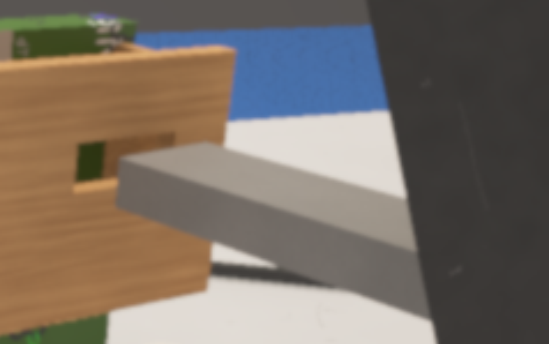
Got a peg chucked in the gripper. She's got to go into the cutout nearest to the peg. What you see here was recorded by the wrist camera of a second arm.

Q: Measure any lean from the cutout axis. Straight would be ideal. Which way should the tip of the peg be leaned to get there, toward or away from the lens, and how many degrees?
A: Away from the lens, 6°
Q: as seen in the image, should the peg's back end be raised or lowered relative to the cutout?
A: it should be lowered.
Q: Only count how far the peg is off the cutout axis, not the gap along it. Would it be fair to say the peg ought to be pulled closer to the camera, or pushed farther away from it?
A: pulled
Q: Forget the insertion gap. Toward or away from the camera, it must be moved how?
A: Toward the camera
